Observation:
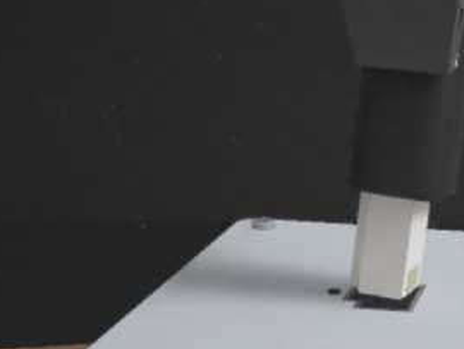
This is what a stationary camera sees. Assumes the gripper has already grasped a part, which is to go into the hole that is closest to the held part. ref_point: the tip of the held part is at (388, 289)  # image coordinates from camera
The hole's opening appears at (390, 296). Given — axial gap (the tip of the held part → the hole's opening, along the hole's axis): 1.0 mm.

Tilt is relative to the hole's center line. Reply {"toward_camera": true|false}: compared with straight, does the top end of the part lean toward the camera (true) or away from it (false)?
{"toward_camera": false}

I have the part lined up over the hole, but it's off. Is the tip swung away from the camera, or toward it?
Toward the camera.

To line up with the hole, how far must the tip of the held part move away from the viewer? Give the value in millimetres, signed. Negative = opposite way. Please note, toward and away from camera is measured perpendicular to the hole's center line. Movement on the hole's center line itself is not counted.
-0.1

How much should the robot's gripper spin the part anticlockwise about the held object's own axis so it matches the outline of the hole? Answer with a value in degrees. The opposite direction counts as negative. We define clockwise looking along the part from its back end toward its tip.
4

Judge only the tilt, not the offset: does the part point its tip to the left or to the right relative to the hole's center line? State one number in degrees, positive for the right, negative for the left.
-6

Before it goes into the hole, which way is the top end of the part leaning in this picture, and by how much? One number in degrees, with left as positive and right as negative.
-6°

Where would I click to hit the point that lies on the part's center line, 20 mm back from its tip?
(406, 157)

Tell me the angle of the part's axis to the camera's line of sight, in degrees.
78°

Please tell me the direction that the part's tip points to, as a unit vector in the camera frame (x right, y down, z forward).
[-0.14, 0.98, 0.13]

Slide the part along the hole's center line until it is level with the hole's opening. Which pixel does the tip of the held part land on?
(388, 296)
